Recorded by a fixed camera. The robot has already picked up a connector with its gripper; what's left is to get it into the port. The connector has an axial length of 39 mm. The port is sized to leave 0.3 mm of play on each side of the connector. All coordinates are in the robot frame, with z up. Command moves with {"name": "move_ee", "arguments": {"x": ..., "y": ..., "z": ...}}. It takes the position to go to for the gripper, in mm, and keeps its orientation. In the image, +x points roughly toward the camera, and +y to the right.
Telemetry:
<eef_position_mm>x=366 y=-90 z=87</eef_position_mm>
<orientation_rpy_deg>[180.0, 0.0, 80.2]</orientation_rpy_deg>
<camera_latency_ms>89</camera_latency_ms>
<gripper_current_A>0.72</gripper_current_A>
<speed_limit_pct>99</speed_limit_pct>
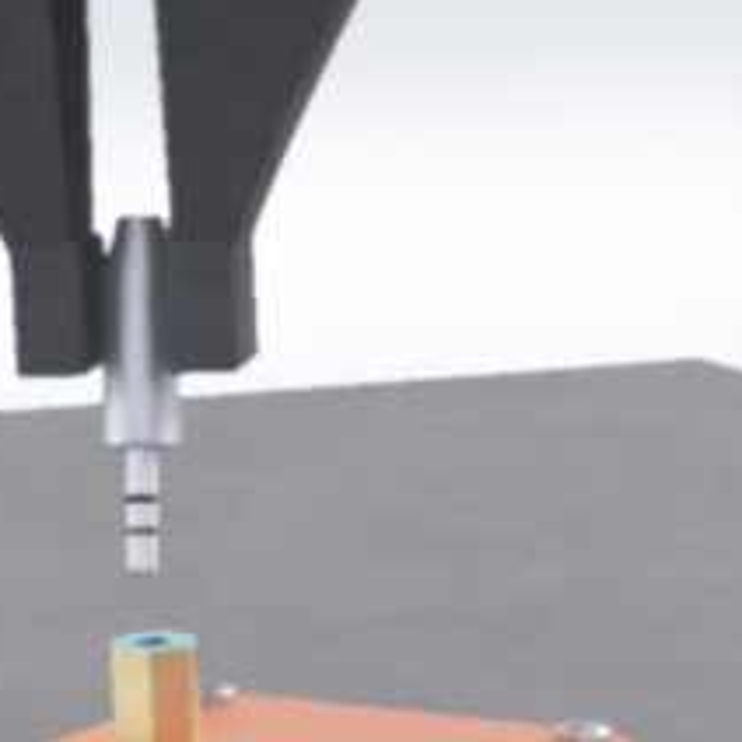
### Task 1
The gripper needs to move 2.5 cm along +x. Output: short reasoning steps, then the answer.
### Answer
Now at x=366 y=-90 z=87
Move by x=25 y=0 z=0
x: 366 + 25 = 391
y: -90 + 0 = -90
z: 87 + 0 = 87
=> {"name": "move_ee", "arguments": {"x": 391, "y": -90, "z": 87}}
